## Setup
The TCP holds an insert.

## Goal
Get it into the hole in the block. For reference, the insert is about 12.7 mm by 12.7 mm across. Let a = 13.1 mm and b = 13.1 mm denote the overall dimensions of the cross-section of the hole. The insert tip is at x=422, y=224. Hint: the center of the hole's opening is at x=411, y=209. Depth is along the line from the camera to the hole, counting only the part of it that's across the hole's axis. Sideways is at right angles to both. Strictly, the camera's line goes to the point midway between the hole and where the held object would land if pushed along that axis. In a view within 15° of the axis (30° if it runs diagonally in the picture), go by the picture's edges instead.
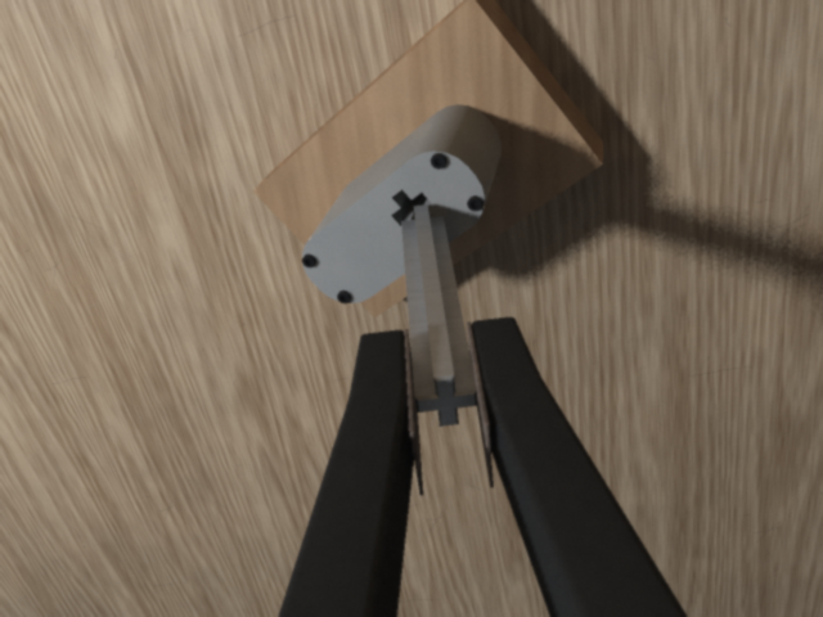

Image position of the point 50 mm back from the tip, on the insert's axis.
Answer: x=433, y=306
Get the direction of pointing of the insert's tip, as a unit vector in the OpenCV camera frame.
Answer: [-0.05, -0.50, 0.86]
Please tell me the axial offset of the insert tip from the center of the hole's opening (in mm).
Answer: 3 mm
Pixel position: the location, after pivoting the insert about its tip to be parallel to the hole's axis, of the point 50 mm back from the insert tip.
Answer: x=382, y=312
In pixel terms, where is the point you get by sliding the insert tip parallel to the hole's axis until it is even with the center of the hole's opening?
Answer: x=424, y=220
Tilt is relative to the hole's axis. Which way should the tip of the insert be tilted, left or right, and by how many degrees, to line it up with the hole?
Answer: Right, 12 degrees
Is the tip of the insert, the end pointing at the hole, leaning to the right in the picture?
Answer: No
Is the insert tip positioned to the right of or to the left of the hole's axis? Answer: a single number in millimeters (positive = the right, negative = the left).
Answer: 5
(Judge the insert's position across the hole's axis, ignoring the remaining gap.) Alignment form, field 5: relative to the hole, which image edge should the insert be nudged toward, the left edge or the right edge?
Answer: Left edge
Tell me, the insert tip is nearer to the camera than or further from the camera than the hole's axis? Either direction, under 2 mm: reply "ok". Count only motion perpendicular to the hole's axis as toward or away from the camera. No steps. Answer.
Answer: ok
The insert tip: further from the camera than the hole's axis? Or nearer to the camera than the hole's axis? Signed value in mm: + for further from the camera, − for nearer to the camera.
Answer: 1
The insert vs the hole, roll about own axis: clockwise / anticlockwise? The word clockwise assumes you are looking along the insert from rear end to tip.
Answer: clockwise
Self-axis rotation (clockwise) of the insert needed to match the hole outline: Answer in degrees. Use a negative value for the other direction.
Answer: -36
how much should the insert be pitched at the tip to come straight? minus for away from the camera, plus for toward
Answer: +8°
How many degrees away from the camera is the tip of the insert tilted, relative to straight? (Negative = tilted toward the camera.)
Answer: 8°
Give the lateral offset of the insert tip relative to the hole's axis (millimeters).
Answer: 5 mm
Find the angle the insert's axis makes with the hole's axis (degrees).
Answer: 15°
